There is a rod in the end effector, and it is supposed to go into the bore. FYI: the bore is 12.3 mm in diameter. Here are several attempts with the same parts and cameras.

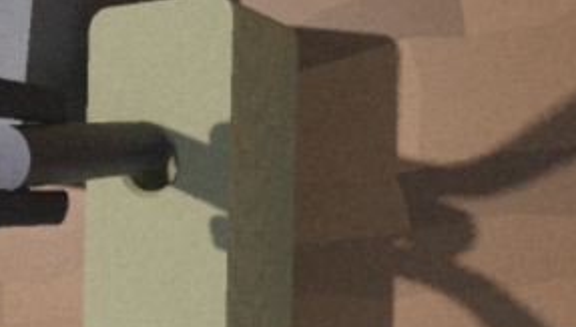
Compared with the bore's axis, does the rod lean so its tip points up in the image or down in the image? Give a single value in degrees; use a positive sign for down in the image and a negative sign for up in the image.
-5
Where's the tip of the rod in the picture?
(143,146)

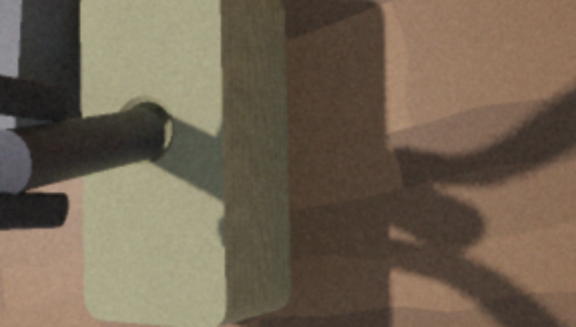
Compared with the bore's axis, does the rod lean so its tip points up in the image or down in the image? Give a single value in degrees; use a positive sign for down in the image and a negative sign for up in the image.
-9
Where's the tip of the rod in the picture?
(142,134)

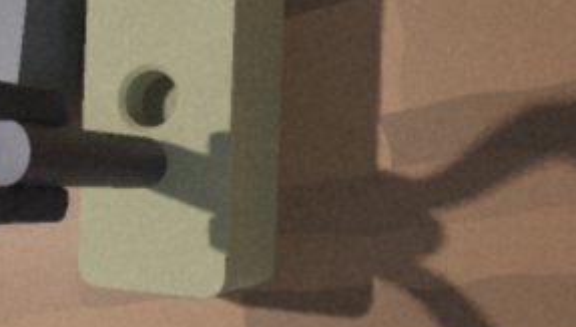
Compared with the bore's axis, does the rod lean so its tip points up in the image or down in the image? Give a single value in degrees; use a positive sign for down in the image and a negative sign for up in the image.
-1
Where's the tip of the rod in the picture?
(144,162)

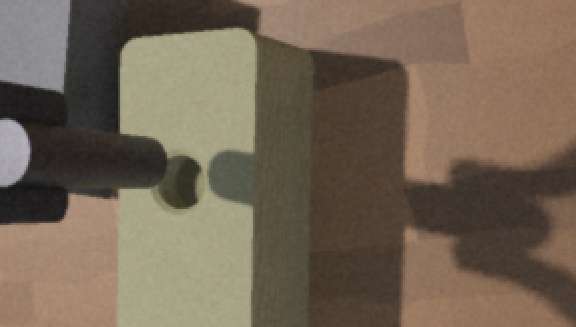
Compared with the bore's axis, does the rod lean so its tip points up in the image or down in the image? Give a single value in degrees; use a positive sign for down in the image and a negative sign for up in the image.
+2
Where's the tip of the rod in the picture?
(144,162)
